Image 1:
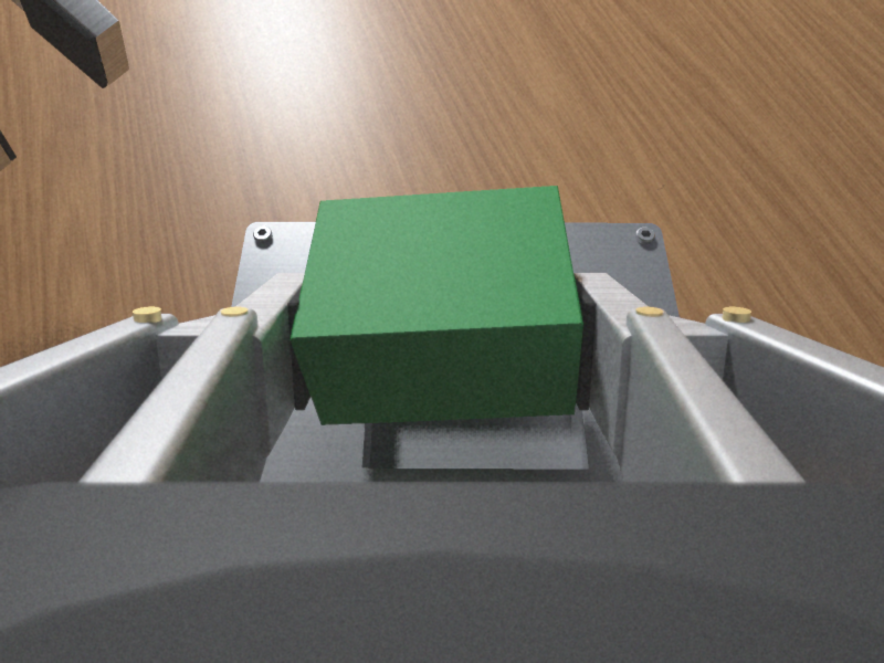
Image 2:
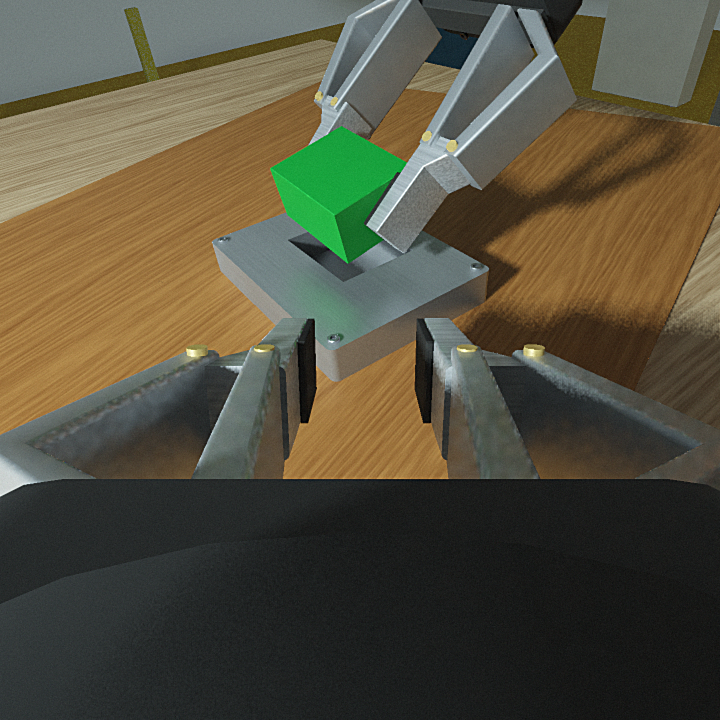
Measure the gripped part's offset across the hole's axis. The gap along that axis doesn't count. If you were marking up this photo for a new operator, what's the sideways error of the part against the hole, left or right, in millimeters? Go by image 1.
Left, 7 mm
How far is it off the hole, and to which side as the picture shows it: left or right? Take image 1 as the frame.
7 mm to the left
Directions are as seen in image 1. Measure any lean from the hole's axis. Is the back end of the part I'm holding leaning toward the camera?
No.
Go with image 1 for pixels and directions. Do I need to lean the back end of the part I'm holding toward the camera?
Yes.
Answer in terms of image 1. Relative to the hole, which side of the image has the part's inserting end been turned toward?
Right
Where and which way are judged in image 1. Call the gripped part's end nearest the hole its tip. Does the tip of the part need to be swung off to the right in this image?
No.
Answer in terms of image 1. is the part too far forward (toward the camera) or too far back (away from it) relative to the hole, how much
too far back, 1 mm
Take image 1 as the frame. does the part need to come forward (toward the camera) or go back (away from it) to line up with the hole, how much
forward, 1 mm
